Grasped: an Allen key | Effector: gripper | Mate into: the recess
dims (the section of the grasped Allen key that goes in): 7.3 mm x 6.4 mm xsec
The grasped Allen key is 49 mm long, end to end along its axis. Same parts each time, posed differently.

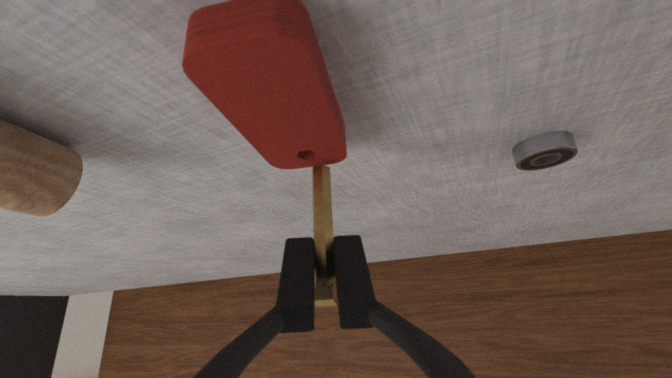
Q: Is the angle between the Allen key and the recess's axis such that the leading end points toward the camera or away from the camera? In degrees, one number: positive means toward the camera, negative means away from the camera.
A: 0
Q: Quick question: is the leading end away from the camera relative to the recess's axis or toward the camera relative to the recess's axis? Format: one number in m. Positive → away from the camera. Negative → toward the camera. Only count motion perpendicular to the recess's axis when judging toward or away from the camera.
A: 0.0063
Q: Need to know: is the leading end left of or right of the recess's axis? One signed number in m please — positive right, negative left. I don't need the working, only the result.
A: 0.0049

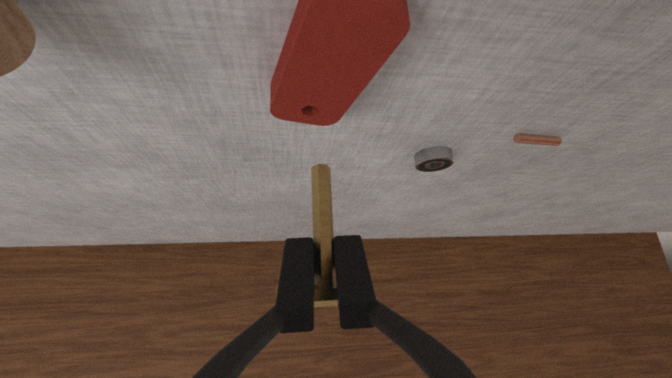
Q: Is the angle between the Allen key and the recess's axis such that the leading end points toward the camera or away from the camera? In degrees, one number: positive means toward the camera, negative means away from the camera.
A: 0
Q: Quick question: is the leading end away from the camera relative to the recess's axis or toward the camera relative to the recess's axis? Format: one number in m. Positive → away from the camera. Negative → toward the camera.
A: -0.0020
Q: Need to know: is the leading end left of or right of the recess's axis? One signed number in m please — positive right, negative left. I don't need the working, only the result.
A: 0.0033

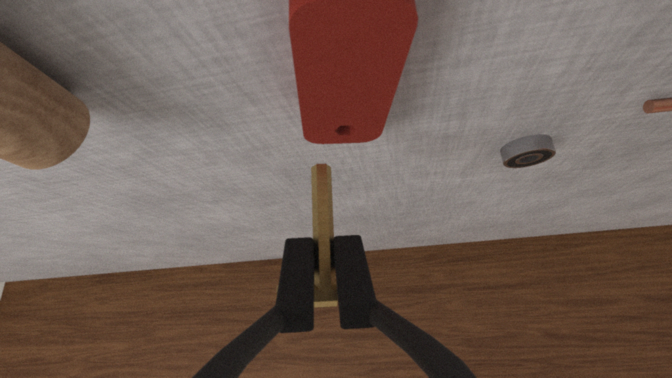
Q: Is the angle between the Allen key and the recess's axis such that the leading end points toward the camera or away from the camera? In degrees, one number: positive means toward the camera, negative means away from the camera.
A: 3
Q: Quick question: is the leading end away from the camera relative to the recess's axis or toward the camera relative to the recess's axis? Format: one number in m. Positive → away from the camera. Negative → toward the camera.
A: 0.0052
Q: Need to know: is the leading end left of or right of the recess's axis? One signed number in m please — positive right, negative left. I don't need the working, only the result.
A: -0.0096

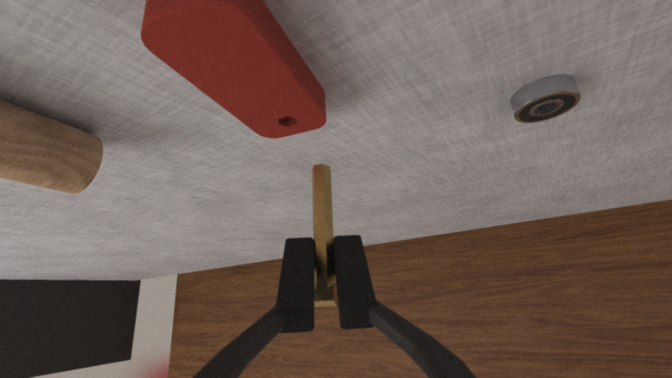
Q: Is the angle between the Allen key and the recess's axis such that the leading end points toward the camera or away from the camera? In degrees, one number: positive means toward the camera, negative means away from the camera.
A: 0
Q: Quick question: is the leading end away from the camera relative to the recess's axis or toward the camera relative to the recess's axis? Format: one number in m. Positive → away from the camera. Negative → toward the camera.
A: 0.0022
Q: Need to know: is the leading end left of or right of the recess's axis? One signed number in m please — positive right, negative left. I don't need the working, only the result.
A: 0.0117

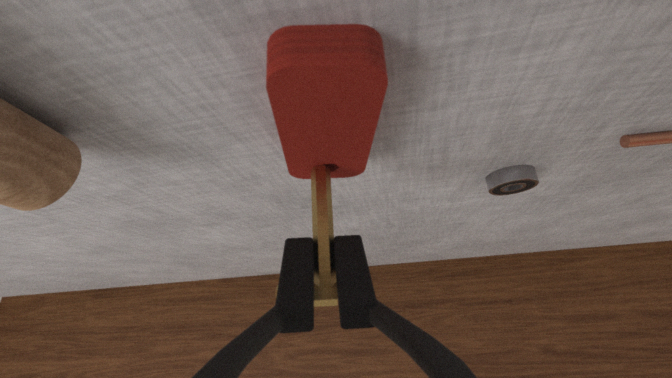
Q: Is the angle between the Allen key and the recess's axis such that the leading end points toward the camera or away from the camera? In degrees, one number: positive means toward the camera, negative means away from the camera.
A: 0
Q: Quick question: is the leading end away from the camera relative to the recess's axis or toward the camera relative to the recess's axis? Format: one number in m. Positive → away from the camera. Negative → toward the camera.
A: -0.0003
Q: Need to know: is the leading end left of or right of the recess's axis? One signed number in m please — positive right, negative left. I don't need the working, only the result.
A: -0.0033
